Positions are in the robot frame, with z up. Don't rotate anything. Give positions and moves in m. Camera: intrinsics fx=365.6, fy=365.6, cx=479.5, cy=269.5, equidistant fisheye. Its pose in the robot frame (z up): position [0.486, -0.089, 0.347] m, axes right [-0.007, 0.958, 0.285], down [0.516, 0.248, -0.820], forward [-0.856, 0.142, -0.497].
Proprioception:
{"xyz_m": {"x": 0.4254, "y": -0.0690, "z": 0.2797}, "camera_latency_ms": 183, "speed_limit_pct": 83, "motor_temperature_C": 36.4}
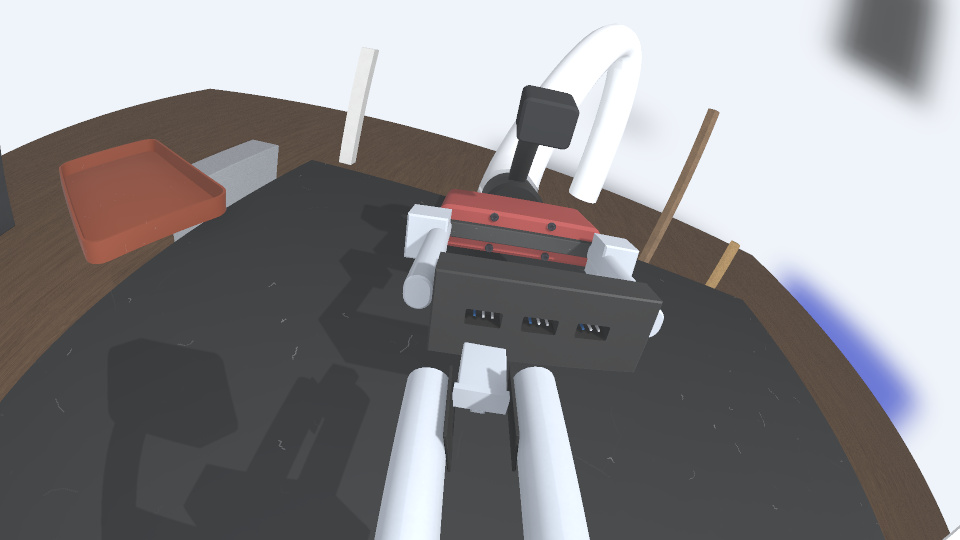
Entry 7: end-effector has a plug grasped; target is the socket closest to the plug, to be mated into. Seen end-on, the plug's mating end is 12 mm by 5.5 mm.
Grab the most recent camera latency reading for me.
183 ms

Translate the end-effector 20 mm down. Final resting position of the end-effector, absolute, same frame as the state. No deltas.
{"x": 0.4254, "y": -0.0690, "z": 0.2597}

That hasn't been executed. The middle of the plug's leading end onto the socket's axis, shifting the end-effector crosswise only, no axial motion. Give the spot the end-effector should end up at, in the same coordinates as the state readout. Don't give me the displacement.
{"x": 0.4254, "y": -0.0691, "z": 0.2797}
